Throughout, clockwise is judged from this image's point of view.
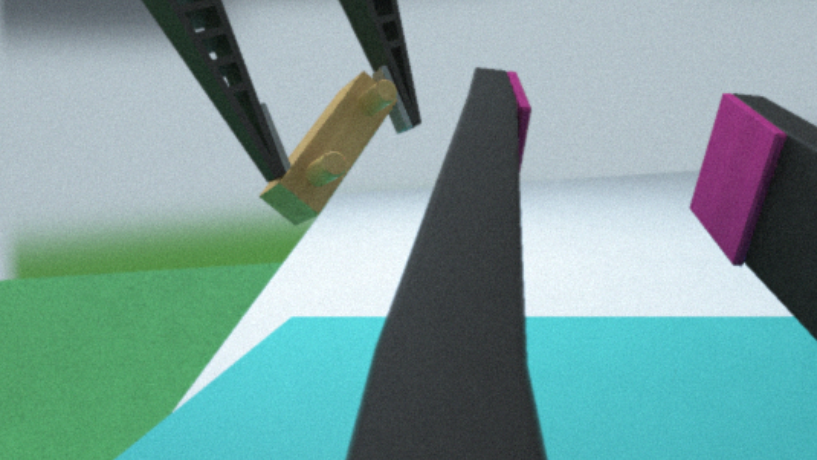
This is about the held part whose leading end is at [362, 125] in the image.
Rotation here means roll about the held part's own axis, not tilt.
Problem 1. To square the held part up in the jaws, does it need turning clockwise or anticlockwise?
Clockwise
